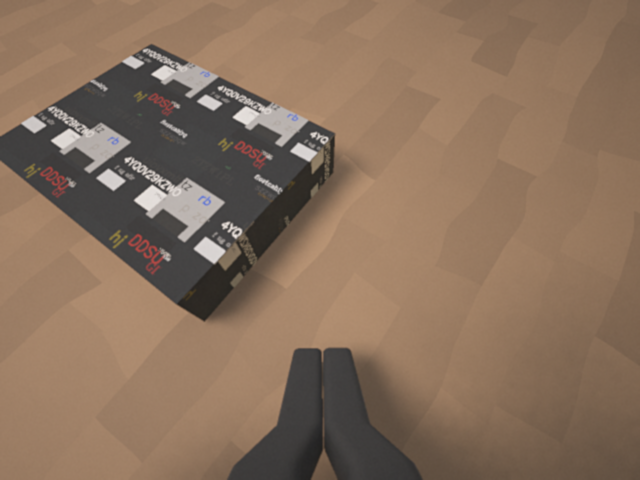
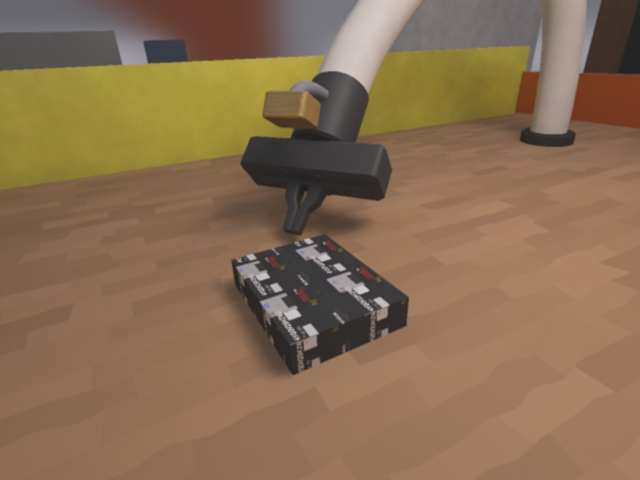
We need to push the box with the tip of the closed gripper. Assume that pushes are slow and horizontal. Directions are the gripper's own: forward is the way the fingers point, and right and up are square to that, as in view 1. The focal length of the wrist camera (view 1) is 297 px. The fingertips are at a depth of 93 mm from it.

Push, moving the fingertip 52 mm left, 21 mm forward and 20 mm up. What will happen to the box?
It slides, and turns clockwise by about 10° (seen from above).
